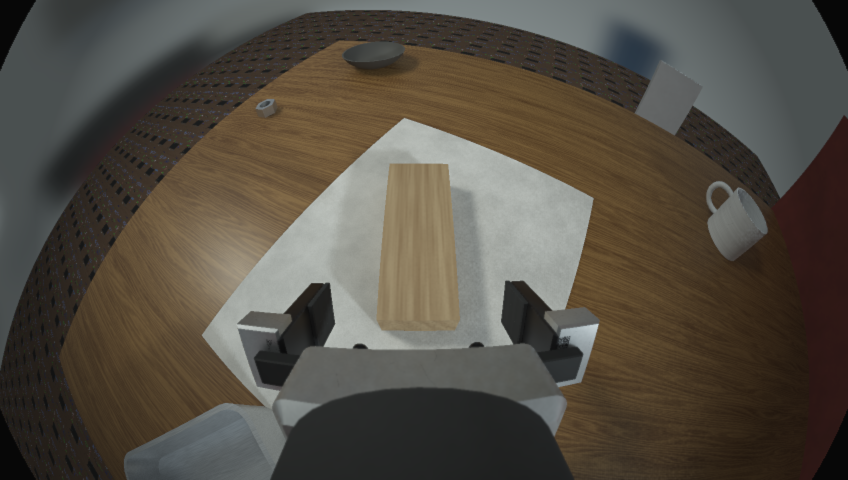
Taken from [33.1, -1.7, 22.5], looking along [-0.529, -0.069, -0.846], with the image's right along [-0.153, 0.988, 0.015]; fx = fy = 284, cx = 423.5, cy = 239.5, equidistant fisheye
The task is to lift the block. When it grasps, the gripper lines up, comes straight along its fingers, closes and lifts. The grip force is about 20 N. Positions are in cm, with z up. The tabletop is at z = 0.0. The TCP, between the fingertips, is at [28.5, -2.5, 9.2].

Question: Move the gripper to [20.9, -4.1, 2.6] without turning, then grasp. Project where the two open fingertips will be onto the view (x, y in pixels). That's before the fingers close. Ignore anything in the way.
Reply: [362, 242] and [465, 241]

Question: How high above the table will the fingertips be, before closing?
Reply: 2.6 cm

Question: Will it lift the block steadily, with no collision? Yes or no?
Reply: Yes
